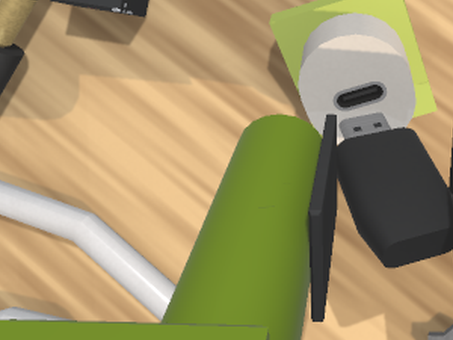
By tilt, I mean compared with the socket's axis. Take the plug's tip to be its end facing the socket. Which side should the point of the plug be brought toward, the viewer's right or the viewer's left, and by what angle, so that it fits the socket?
The viewer's right, 16.1°

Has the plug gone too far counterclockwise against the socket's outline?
No

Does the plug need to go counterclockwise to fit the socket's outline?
Yes

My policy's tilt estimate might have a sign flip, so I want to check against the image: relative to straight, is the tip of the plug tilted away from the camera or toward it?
The tip is tilted toward the camera.
